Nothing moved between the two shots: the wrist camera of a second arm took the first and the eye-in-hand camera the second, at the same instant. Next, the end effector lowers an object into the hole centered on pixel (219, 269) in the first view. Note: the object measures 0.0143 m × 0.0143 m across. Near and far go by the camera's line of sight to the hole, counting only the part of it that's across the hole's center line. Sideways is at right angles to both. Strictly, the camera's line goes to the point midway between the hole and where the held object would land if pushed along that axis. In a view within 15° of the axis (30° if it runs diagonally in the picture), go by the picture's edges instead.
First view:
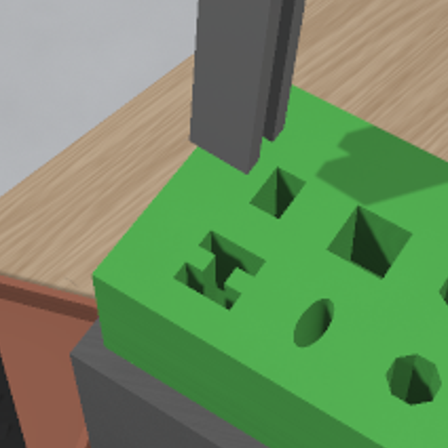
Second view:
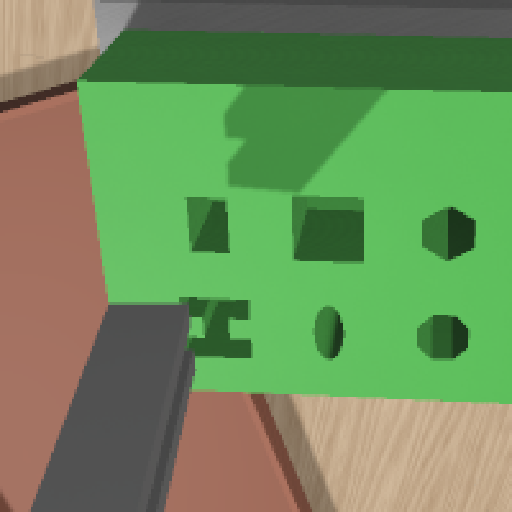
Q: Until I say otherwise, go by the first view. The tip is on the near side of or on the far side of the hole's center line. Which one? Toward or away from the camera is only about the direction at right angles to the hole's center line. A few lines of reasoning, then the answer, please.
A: The first view: tip at [237, 134], hole at [219, 269]
The second view: tip at [153, 337], hole at [216, 328]
Let g be the gap along the axis, d the offset away from the first view's camera, and s the offset to the right in the first view
s ≈ 4.0 mm
In the first view it looks 27.8 mm out along the axis: 0.5 g + 0.86 d - 0.01 s = 27.8
In the second view it looks 5.4 mm out along the axis: 0.55 g - 0.49 d - 0.68 s = 5.4
Solving: g = 28.7 mm, d = 15.7 mm
=> Far side

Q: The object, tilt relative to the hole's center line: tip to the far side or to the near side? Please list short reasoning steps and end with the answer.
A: Tip at [237, 134]
30 mm back along its center line: [247, 47]
If it were straight, that would be at [236, 41]
The difference has a component of 5.4 px to the near side
At about 4.01 px/mm, that's 5.4 / 4.01 = 1.3 mm
Its back end leans asin(1.3 / 30) = 2° that way, so its tip points to the far side
=> Far side

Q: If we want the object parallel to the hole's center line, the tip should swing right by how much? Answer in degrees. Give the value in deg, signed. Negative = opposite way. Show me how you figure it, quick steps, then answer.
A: Tip at [237, 134]
30 mm back along its center line: [247, 47]
If it were straight, that would be at [236, 41]
The difference has a component of 10.3 px right
At about 5.27 px/mm, that's 10.3 / 5.27 = 2.0 mm
Its back end leans asin(2.0 / 30) = 4° that way, so its tip points left
=> 4

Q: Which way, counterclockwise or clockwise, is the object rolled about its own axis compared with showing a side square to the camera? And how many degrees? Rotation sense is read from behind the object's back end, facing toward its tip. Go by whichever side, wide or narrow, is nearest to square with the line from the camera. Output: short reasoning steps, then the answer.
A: Across its tip, its midline runs from [208, 118] to [265, 151]
Square to the camera, that would run from [202, 130] to [271, 138]
So it's rolled about 28° clockwise
=> 28° clockwise
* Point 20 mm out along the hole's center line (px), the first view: [218, 220]
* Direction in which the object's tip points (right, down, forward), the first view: [-0.08, 0.58, 0.81]
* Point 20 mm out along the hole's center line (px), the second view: [197, 380]
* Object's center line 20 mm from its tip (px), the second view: [134, 400]
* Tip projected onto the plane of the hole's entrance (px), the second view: [185, 264]
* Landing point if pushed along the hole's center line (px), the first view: [237, 209]

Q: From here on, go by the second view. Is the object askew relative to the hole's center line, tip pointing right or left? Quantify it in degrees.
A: 4° left

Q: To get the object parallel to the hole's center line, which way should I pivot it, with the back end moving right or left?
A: Left
